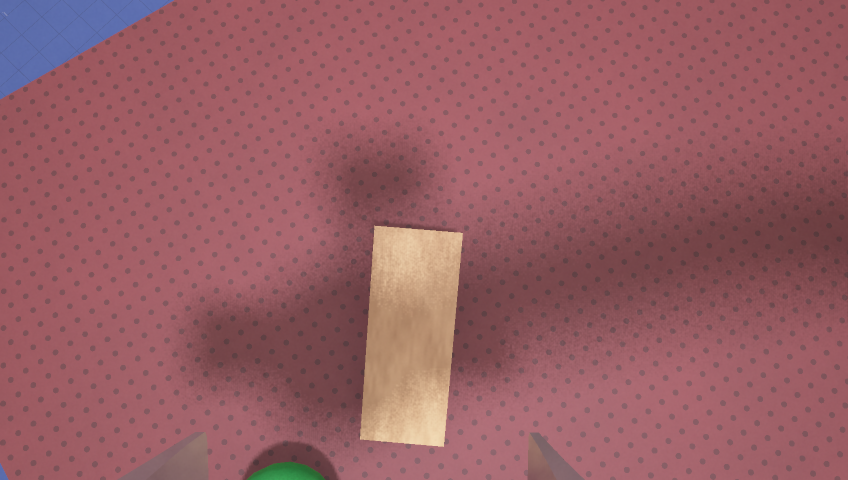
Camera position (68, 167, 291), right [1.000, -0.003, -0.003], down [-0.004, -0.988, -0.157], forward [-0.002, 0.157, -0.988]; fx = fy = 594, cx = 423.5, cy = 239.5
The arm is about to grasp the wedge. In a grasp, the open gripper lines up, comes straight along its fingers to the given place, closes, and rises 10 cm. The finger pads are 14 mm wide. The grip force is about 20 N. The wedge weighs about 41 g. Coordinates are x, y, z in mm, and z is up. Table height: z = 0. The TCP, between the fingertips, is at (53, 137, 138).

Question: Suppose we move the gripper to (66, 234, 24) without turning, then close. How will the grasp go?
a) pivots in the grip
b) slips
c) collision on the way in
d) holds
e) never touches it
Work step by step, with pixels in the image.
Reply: Open fingertips: (336, 188) and (507, 189)
Their height above the table: 24 mm
Way in: clear.
Between the pads: nothing. They close 9 mm to the side of it.
Answer: e

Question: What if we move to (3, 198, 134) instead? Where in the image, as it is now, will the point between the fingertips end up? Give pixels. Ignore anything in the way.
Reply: (185, 221)

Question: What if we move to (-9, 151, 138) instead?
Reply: (119, 400)

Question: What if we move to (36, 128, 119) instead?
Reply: (311, 479)

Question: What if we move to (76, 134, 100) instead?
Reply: (454, 442)
